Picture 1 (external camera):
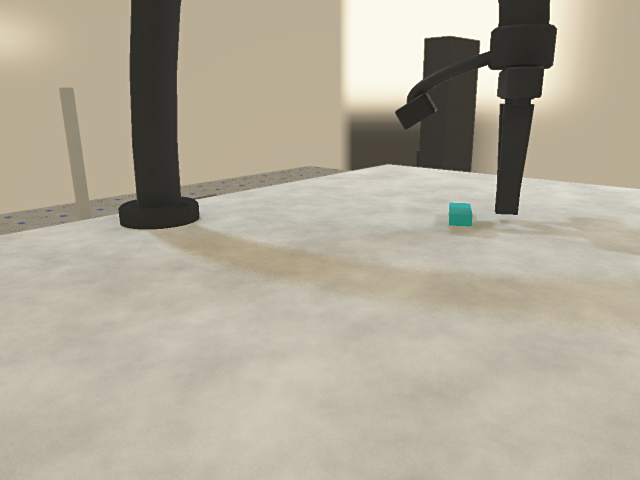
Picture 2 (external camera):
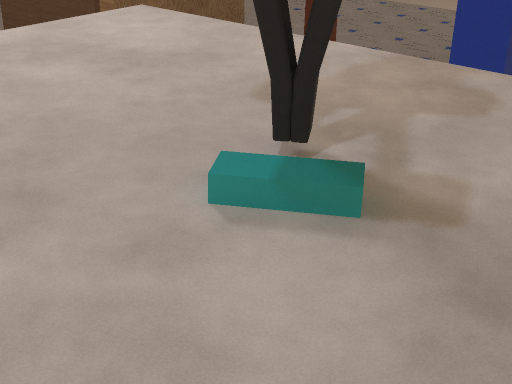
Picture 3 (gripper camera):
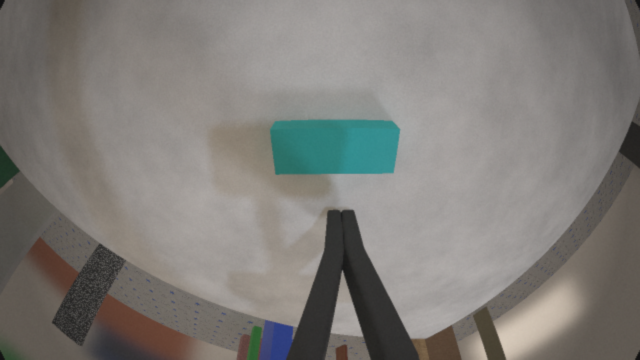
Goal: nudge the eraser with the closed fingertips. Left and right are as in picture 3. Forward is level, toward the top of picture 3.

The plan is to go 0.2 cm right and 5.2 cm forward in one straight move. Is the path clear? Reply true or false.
false
